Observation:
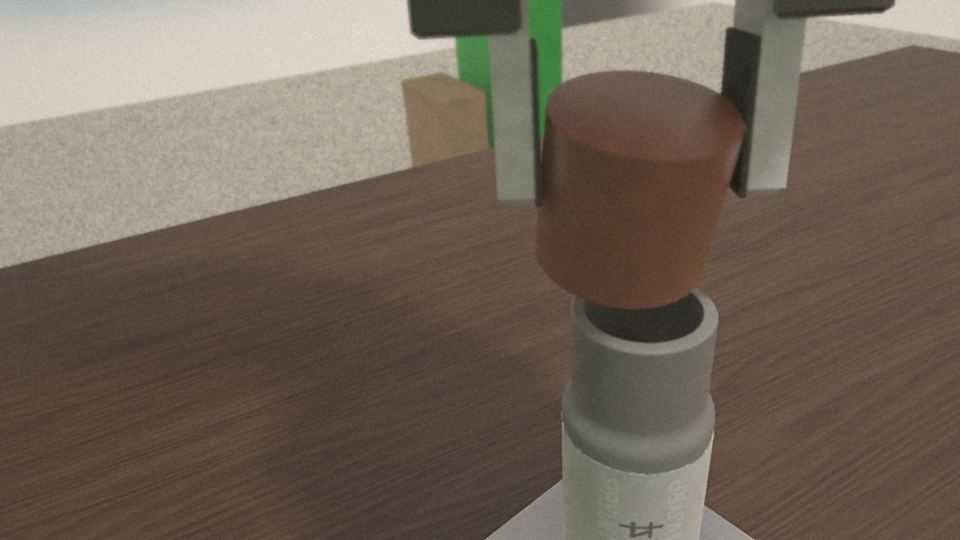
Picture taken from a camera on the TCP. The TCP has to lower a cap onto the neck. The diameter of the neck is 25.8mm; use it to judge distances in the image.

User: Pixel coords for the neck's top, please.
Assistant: [642, 307]
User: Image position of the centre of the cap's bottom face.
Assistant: [618, 252]
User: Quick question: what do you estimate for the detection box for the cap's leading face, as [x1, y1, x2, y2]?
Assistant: [535, 205, 703, 310]
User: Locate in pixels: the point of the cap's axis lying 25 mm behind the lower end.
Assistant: [641, 127]
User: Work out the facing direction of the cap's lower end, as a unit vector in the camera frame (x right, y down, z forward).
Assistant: [-0.03, 0.78, 0.63]
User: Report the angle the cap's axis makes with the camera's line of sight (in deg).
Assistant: 53 deg
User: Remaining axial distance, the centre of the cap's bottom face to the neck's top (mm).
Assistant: 8.7 mm
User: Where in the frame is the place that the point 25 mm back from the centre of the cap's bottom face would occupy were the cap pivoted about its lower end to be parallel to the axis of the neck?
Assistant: [623, 117]
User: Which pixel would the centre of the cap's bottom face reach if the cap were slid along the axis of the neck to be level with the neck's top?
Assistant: [616, 293]
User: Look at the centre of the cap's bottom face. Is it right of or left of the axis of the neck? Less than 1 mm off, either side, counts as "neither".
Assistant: left
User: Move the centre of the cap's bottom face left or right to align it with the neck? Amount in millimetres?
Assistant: right, 4.8 mm
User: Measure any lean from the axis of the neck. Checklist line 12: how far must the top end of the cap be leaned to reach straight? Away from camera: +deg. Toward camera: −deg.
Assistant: 8°
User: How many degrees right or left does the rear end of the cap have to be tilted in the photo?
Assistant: 7° left.
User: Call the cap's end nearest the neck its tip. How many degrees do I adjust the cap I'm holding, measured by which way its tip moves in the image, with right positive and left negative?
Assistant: 7°
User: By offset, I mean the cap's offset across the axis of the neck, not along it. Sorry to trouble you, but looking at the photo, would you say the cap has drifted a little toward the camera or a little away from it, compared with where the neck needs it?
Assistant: away
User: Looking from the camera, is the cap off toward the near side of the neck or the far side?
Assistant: Far side
